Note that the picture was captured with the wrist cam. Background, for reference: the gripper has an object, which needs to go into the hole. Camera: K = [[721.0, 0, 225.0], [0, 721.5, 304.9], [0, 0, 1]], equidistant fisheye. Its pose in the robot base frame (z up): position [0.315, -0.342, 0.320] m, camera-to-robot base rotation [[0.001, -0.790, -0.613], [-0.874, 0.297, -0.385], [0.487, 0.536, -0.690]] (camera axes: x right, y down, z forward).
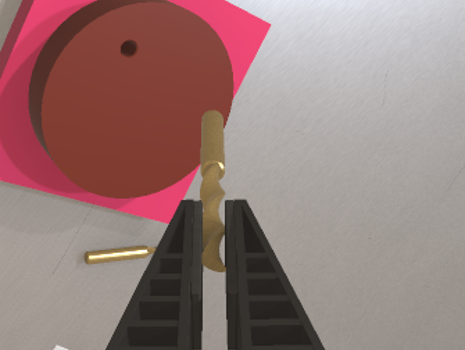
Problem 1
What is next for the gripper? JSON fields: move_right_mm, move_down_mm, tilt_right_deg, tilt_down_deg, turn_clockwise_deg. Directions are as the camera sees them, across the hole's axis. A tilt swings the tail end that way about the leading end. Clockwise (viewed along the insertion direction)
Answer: {"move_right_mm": 6.4, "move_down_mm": 0.0, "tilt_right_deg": 28, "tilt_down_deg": -2, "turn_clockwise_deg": 0}

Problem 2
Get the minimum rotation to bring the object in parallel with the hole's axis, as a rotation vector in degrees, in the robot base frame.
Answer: [28, 2, 0]

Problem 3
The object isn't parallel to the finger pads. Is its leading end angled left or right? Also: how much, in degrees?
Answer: 0 degrees

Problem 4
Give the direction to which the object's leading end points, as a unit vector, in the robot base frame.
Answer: [0.04, -0.47, -0.88]

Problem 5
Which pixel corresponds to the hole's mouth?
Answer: [128, 49]

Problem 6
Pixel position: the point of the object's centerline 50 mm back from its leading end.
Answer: [212, 194]

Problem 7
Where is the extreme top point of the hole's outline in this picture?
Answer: [128, 41]

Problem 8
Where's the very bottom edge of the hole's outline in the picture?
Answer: [129, 57]

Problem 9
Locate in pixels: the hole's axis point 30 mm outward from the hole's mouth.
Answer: [156, 66]

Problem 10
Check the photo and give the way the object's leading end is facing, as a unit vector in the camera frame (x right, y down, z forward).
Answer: [-0.02, -0.64, 0.76]

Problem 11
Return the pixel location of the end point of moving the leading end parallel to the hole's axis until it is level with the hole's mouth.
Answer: [115, 51]
